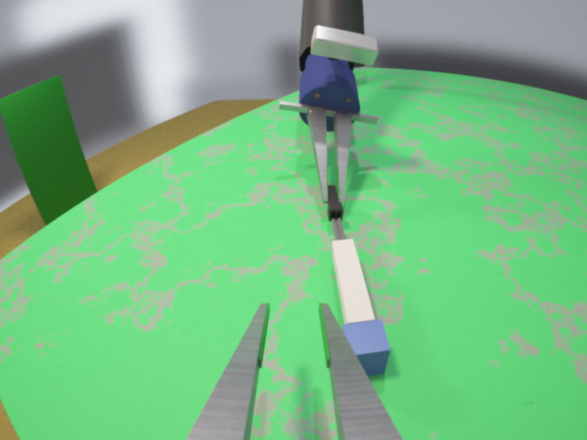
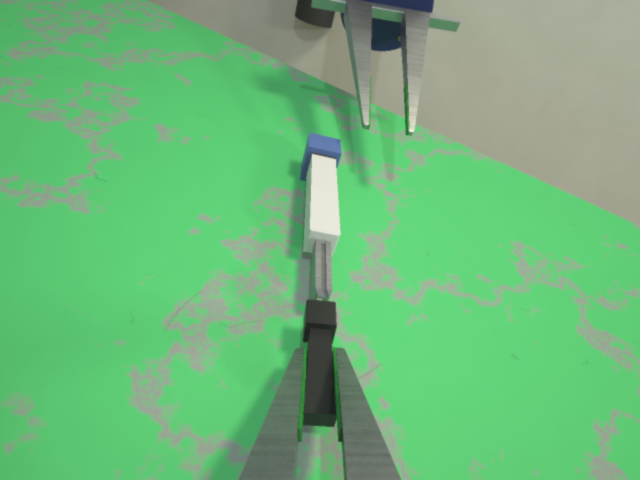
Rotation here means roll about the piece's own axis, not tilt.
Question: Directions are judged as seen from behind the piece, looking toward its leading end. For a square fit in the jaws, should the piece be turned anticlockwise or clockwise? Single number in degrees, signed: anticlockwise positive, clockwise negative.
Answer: 8
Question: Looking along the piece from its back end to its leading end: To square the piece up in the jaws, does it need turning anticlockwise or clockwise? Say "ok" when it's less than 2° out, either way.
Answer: Anticlockwise
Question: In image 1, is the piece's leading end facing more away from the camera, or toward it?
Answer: Toward
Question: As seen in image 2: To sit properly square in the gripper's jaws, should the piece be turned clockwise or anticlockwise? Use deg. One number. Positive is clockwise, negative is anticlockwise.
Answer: -8
